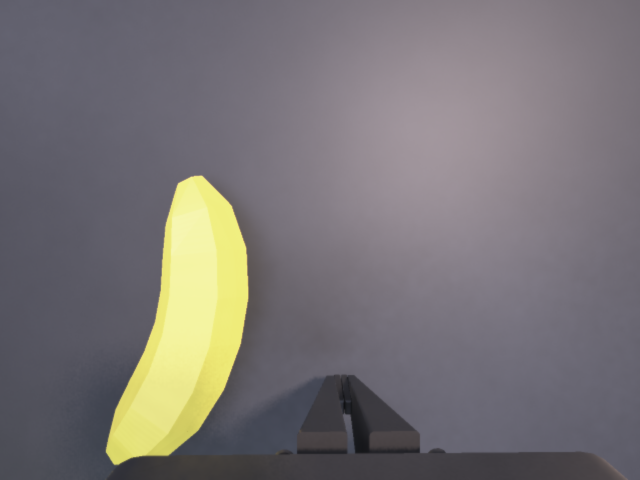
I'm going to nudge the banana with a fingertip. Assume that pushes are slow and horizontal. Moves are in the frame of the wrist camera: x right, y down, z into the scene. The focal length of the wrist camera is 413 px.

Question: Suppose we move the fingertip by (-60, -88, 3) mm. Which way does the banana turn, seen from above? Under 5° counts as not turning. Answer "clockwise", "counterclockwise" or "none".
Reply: counterclockwise
